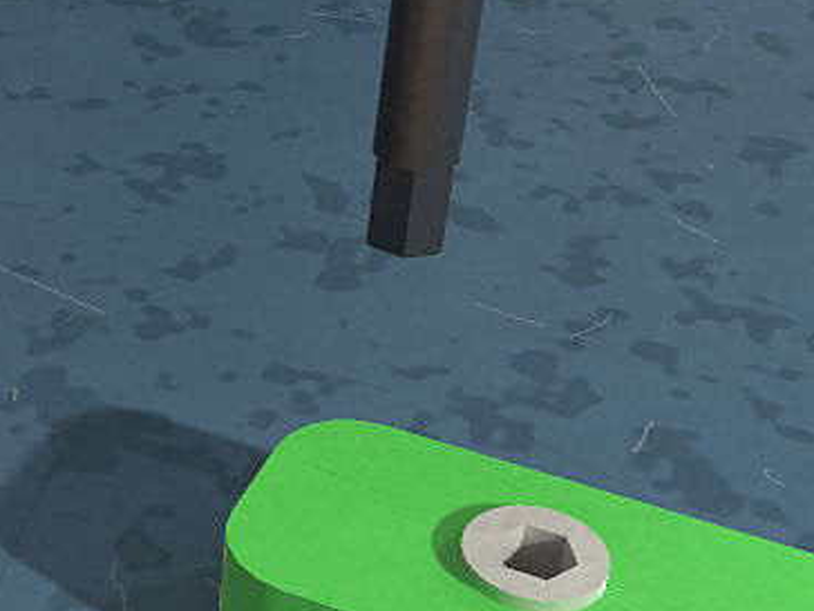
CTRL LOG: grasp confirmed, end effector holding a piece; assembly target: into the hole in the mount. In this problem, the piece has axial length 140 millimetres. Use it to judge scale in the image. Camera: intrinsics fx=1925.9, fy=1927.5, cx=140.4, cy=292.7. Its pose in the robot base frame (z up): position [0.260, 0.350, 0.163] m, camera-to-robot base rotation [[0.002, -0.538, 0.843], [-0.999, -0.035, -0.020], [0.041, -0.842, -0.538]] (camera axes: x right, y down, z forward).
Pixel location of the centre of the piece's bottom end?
(403, 243)

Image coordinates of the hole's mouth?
(535, 551)

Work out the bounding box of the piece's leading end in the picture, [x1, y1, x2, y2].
[371, 228, 436, 257]

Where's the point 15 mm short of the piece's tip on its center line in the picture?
(422, 108)

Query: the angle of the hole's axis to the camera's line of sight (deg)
51

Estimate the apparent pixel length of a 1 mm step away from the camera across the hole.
5.8

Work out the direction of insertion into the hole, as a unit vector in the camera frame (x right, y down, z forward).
[-0.04, 0.84, 0.54]

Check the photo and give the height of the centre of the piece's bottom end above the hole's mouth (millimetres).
32.4

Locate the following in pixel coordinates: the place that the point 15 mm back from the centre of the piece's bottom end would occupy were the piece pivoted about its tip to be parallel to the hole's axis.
(420, 114)

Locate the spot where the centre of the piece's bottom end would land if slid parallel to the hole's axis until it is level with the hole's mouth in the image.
(371, 487)

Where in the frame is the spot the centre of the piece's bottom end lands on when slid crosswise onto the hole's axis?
(584, 302)

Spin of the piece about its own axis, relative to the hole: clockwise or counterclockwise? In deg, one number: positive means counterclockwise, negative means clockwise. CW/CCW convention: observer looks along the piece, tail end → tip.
-14

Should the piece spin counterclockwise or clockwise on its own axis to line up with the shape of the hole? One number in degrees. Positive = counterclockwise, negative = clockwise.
14

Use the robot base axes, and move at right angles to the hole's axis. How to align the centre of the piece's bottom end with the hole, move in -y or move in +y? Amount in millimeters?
17.0 mm -y

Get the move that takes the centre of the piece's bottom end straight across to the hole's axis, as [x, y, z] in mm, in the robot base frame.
[-10.3, -17.0, 0.0]

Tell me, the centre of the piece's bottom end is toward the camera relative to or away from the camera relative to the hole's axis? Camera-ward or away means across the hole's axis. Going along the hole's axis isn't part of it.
Away

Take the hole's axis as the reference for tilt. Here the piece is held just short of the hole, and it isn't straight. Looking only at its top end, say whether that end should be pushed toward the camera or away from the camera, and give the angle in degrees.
Toward the camera, 7°

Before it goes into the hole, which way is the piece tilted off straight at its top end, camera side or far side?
Far side

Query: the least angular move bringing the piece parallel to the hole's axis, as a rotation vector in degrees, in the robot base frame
[-1, -6, 0]

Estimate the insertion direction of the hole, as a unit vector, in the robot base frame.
[0.00, 0.00, -1.00]

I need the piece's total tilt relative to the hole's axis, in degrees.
7
